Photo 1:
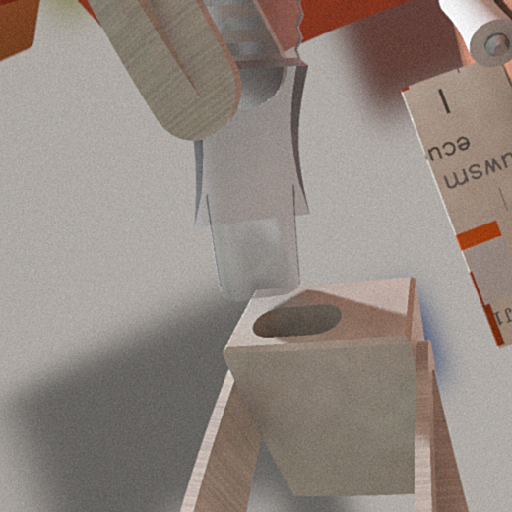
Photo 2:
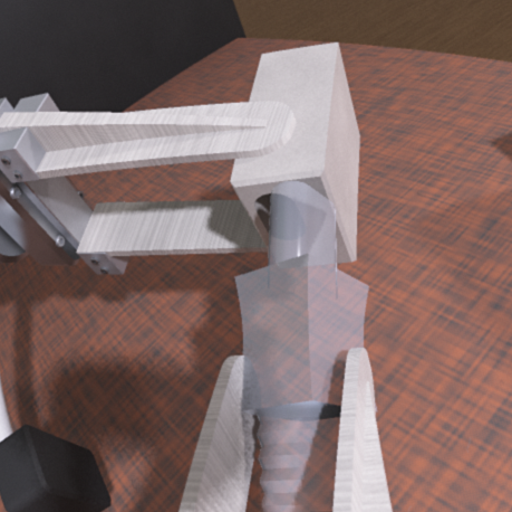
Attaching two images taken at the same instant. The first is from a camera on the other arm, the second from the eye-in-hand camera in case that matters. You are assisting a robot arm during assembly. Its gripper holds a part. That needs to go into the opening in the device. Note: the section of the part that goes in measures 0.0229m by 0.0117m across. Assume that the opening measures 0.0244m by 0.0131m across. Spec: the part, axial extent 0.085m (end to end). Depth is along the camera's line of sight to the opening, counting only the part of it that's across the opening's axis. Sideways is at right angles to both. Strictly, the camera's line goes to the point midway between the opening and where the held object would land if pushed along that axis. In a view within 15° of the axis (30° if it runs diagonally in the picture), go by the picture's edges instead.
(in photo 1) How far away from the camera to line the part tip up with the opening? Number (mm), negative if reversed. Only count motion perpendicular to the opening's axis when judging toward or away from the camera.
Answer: -15.6
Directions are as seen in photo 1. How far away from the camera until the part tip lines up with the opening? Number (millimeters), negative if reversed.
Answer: -15.6
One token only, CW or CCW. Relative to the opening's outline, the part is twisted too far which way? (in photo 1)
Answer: CCW
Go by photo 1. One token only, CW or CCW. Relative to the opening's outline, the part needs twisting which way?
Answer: CW
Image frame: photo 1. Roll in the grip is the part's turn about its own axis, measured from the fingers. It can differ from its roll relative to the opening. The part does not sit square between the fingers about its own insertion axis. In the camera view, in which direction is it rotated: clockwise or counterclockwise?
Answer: Counterclockwise
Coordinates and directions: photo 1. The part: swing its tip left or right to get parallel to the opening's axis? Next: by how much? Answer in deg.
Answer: 9° right
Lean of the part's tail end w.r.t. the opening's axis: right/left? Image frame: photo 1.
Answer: Right
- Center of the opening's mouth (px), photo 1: (296, 320)
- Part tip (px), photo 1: (260, 287)
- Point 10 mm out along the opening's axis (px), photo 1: (286, 287)
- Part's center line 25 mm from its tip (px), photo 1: (251, 202)
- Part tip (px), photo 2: (304, 199)
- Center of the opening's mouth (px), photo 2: (280, 218)
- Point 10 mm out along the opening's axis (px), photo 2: (277, 245)
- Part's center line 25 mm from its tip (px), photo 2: (303, 281)
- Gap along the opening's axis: 4.0 mm
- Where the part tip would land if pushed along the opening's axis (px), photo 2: (305, 188)
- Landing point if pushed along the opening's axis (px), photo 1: (264, 299)
